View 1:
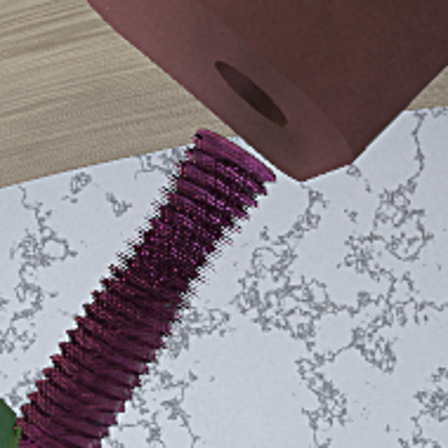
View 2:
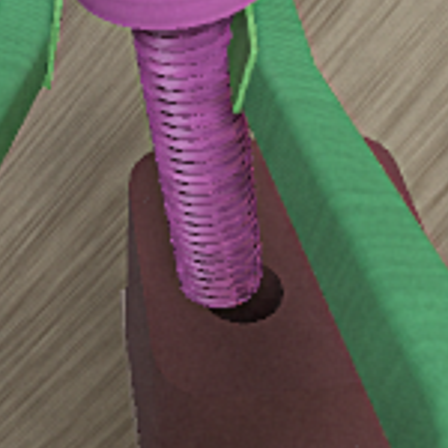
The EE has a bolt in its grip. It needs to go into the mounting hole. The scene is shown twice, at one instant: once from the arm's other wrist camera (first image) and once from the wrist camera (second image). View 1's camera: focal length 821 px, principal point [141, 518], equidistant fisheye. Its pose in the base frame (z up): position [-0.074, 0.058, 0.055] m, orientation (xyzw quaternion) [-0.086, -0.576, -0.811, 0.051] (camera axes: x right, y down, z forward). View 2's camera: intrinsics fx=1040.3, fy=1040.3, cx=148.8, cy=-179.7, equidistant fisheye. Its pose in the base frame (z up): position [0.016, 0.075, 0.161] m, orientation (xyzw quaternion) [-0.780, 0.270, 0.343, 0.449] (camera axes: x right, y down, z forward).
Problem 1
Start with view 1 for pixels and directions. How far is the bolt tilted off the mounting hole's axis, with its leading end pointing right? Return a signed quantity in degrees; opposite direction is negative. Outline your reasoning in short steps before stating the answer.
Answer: Leading end at [238, 152]
50 mm back along its center line: [76, 402]
If it were straight, that would be at [37, 374]
The difference has a component of 47.7 px right
At about 5.87 px/mm, that's 47.7 / 5.87 = 8.1 mm
Its back end leans asin(8.1 / 50) = 9° that way, so its leading end points left
=> -9
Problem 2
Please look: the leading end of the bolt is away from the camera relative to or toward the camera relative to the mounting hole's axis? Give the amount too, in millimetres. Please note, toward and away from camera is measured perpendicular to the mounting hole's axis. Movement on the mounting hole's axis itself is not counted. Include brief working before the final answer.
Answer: View 1: leading end at [238, 152], mounting hole at [251, 94]
View 2: leading end at [221, 276], mounting hole at [241, 290]
Let g be the gap along the axis, d the offset away from view 1's camera, and s the offset to the right in view 1
s ≈ 5.2 mm
In view 1 it looks 8.6 mm out along the axis: 0.98 g + 0.21 d = 8.6
In view 2 it looks 2.2 mm out along the axis: 0.61 g + 0.76 d - 0.21 s = 2.2
Solving: g = 9.5 mm, d = -3.3 mm
=> 3.3 mm toward
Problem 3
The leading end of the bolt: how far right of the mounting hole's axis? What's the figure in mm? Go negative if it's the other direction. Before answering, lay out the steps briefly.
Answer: Leading end at [238, 152], mounting hole at [251, 94]
Gap along the axis ≈ 9.6 mm
Pushed straight in, it lands at [277, 111]
Its miss has a component of 31.1 px right
Scale that way ≈ 6.04 px/mm
Offset = 31.1 / 6.04 = 5.1 mm
=> 5.1
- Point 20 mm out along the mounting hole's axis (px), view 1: [171, 178]
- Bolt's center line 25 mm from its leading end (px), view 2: [208, 188]
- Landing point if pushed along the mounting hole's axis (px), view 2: [217, 306]
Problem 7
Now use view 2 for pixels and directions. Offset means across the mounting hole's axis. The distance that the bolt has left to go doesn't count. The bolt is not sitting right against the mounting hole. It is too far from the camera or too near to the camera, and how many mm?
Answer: Too near to the camera, by 4.6 mm.
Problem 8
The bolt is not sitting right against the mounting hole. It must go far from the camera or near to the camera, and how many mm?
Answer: Far from the camera, by 4.6 mm.
